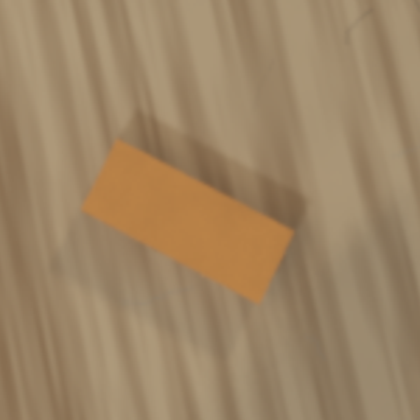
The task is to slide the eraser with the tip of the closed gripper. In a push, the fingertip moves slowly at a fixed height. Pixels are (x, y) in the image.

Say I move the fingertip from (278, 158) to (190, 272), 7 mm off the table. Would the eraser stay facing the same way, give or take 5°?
No.

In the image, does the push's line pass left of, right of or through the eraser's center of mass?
Right of it

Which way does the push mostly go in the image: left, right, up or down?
down
